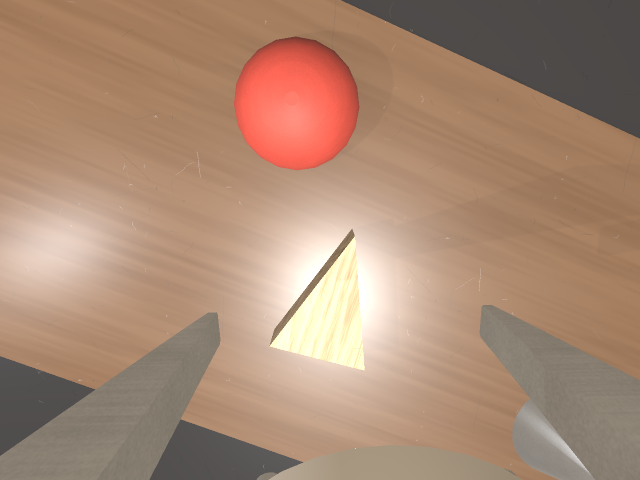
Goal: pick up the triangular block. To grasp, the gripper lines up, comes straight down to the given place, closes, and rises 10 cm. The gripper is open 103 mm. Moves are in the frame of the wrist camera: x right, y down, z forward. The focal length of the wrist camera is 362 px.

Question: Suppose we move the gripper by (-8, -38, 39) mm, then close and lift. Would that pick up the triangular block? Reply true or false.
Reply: true

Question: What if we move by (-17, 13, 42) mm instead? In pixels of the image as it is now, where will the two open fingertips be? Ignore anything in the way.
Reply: (208, 331) and (410, 326)

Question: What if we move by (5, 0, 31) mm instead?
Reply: (246, 311) and (461, 305)
